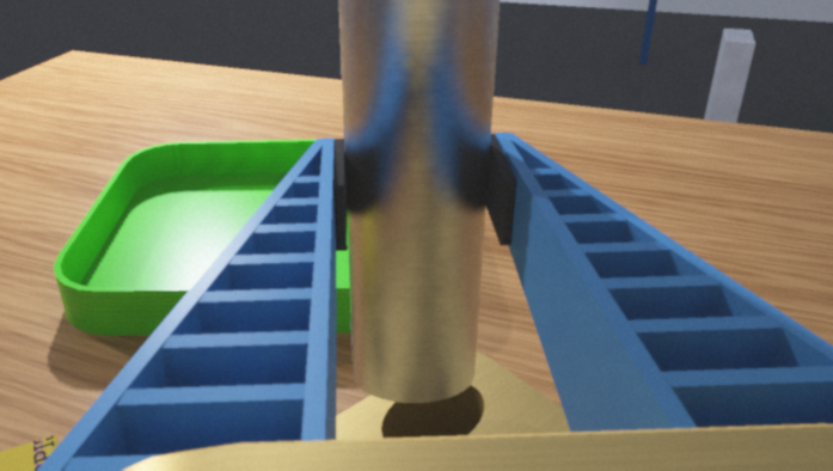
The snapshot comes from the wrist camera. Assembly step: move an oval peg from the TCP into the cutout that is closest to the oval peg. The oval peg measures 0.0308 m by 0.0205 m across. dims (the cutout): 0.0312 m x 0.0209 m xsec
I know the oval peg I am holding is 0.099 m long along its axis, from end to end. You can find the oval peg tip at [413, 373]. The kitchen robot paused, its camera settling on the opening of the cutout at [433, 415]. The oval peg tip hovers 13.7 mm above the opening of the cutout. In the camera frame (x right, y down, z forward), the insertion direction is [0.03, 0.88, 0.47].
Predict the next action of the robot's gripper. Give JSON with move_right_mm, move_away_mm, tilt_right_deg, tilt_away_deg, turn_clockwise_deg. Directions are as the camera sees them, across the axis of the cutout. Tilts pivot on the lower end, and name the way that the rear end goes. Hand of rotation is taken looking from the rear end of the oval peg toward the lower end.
{"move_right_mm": 5.4, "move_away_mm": -0.4, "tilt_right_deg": 0, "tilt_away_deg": 0, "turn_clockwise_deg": -37}

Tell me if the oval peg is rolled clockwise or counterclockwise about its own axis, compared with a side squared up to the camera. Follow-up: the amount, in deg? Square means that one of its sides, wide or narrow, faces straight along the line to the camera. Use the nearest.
Counterclockwise, 6 degrees
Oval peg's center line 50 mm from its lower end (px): [416, 200]
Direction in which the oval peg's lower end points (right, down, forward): [0.03, 0.88, 0.47]
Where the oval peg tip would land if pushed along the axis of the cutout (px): [413, 412]
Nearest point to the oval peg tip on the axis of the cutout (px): [435, 375]
